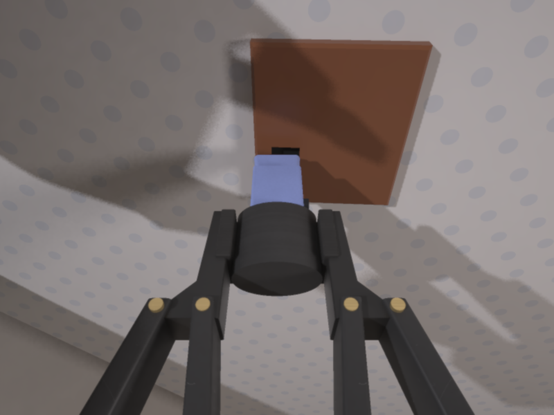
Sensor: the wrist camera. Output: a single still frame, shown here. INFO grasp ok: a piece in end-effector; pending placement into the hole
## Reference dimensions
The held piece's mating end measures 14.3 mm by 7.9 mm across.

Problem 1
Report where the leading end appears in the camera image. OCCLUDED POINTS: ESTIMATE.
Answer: (276, 157)
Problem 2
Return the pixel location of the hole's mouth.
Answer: (285, 154)
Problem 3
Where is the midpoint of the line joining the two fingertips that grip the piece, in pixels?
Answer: (276, 224)
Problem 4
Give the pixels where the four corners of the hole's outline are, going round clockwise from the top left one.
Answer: (271, 146), (299, 147), (299, 161), (271, 160)
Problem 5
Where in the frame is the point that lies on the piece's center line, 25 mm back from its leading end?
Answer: (276, 190)
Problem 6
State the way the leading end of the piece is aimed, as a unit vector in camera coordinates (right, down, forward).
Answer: [0.00, -0.72, 0.69]
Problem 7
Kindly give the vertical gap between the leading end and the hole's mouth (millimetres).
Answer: 4.0 mm
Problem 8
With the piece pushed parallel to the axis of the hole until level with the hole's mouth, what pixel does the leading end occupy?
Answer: (277, 152)
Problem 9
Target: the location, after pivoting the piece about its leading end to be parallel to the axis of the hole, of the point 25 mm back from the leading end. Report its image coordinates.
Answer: (274, 186)
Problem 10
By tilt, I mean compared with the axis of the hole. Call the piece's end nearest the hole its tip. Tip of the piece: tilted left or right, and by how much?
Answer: Left by 3.1°
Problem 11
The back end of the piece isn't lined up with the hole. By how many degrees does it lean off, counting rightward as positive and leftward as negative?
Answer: +3.1°
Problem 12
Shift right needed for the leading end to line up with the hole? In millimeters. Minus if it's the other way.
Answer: 4.3
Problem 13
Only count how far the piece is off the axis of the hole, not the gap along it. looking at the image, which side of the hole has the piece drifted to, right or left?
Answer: left
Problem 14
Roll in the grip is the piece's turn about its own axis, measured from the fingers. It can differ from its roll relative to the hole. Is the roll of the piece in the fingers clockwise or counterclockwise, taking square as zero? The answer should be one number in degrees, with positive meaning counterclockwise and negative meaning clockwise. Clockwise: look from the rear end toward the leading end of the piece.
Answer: 0.0
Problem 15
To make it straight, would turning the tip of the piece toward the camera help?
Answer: No
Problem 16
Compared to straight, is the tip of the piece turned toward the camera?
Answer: Yes
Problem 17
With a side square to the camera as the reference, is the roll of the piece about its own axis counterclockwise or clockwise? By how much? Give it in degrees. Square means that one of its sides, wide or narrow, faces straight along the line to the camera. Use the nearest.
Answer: 0.0°
